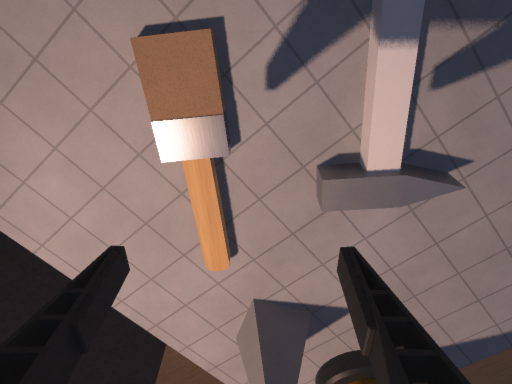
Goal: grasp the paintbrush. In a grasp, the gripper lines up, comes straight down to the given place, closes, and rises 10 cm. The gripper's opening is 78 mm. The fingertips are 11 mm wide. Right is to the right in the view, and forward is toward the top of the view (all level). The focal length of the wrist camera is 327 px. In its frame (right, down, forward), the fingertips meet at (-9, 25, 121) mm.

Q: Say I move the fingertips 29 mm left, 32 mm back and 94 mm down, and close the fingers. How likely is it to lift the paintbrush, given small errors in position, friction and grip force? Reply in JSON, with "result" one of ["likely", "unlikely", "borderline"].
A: {"result": "borderline"}
